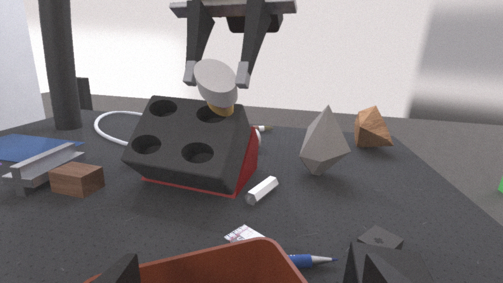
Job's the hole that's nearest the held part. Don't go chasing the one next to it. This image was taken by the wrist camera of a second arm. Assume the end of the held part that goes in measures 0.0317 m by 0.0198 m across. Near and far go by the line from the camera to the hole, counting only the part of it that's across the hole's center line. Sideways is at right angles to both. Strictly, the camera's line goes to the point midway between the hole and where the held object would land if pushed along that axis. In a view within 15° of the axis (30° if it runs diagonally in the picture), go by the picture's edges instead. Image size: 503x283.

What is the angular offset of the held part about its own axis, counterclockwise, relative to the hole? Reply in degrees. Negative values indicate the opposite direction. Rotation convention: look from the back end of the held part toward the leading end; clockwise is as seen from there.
-28.3
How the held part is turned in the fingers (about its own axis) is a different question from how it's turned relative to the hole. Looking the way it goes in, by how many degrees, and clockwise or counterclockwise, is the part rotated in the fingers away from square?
It's rotated 28.4° clockwise away from square.
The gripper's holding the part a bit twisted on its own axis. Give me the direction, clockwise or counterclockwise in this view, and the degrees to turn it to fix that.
Counterclockwise, 28.4°
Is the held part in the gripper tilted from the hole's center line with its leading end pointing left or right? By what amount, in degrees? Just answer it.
Left, 7.6°
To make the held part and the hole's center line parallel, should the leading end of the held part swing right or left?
Right
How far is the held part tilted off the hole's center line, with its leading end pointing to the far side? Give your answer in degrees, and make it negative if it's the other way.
6.9
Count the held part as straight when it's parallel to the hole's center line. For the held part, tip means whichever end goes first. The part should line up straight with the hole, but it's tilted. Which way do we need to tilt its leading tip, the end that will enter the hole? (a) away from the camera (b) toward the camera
b
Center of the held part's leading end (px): (220, 105)
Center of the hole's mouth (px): (211, 113)
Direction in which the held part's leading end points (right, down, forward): [0.00, 0.43, 0.90]
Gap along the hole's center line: 12.0 mm
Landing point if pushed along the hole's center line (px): (223, 112)
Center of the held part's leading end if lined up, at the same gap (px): (208, 107)
